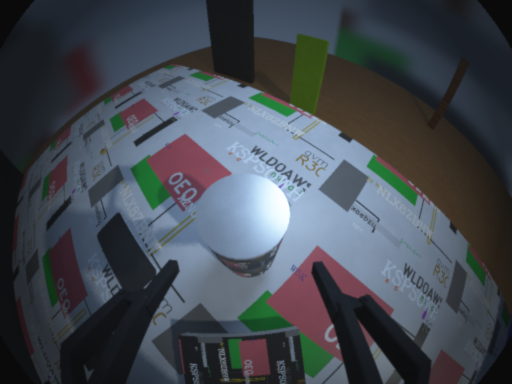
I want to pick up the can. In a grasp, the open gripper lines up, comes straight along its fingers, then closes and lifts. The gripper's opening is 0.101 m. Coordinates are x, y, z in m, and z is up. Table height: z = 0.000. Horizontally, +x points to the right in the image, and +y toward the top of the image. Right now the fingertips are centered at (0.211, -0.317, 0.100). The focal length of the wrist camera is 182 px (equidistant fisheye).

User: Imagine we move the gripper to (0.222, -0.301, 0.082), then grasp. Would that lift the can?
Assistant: No
